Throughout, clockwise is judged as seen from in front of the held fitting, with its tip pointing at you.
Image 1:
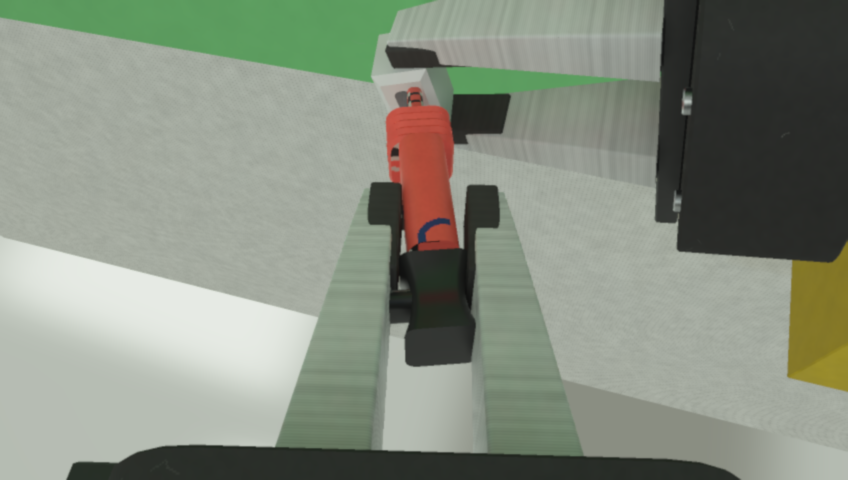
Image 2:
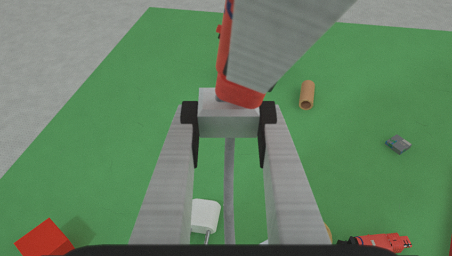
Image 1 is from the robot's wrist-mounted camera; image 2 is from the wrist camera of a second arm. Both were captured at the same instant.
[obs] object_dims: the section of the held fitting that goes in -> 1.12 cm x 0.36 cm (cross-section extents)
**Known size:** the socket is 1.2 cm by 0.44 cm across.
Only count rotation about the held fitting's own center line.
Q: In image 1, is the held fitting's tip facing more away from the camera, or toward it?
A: Away

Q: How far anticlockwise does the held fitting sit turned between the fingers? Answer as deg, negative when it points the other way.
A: -0.6
